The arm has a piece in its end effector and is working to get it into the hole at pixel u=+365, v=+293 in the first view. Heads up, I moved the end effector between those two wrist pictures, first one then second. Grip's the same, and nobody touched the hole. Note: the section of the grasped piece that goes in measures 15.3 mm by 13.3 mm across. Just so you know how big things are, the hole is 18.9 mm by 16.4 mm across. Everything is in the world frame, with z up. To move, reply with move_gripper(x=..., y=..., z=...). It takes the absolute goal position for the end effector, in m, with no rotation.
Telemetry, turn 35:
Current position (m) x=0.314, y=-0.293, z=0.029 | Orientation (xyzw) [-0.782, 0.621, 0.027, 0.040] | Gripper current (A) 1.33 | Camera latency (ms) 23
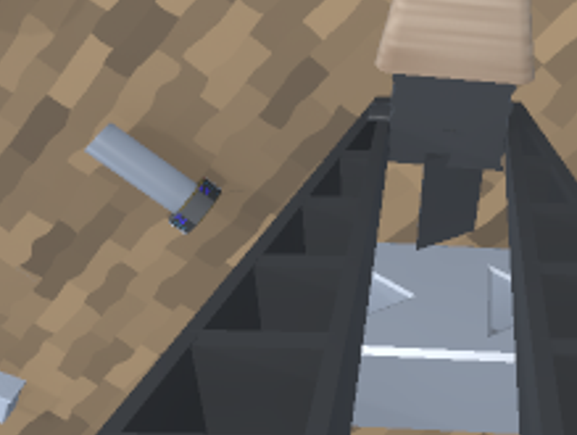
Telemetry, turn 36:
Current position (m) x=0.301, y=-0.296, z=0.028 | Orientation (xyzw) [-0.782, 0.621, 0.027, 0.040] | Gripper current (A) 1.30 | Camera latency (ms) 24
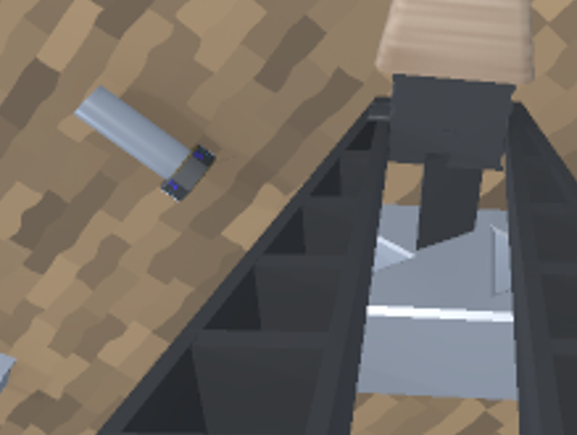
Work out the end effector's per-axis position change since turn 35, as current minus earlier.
x=-0.013, y=-0.003, z=-0.001
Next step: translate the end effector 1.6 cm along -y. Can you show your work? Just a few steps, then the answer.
Now at x=0.301, y=-0.296, z=0.028
Move by x=0.000, y=-0.016, z=0.000
x: 0.301 + 0.000 = 0.301
y: -0.296 - 0.016 = -0.312
z: 0.028 + 0.000 = 0.028
Answer: move_gripper(x=0.301, y=-0.312, z=0.028)
